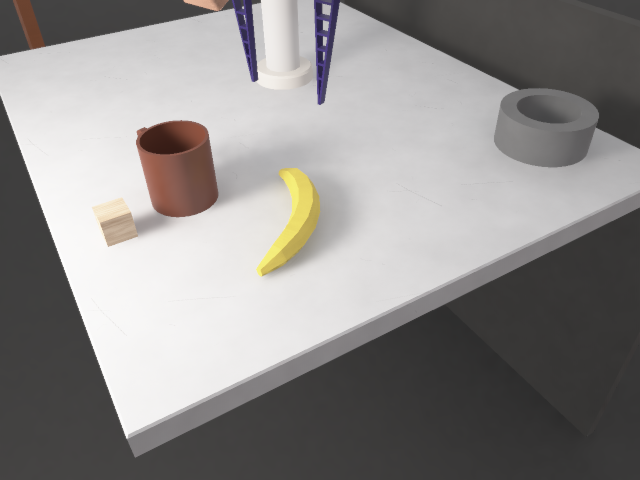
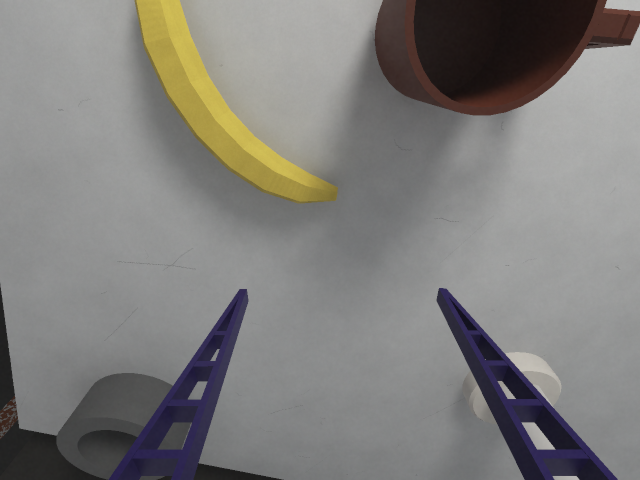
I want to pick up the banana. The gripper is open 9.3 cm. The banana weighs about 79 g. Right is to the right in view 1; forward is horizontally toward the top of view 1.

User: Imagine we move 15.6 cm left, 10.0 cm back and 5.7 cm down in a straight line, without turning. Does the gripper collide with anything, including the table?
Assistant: Yes
